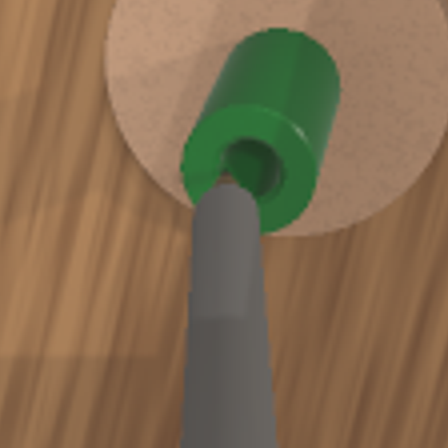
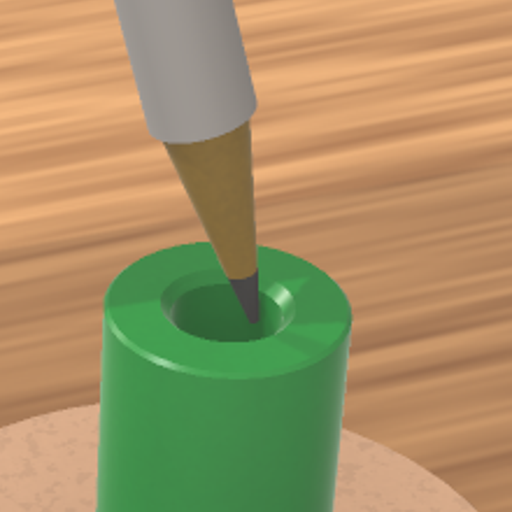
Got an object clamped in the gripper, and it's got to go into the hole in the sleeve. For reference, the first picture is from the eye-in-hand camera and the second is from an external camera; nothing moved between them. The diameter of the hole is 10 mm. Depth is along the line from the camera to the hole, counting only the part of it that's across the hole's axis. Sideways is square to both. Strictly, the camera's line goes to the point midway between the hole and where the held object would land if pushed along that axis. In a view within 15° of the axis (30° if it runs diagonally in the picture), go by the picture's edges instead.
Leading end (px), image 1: (225, 172)
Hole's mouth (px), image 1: (248, 171)
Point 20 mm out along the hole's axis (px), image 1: (221, 241)
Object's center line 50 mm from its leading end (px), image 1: (227, 301)
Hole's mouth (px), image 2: (227, 304)
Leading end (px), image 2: (254, 320)
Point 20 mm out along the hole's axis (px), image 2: (241, 105)
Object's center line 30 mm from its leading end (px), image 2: (176, 12)
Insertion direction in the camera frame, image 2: [-0.02, 0.79, 0.61]
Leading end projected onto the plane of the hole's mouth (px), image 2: (254, 323)
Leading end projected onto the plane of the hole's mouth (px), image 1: (225, 171)

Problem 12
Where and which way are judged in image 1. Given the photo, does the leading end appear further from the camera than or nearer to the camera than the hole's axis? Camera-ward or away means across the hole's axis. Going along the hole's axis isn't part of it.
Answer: Further

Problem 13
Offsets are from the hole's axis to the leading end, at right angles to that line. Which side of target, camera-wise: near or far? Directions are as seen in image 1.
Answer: Far.

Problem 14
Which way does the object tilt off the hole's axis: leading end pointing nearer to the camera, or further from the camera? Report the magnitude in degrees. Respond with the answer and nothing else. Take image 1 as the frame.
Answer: Further, 14.4°

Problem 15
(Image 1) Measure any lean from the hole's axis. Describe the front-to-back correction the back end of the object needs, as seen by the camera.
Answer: Leaning away from the camera

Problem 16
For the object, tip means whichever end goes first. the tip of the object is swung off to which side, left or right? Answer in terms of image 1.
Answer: left
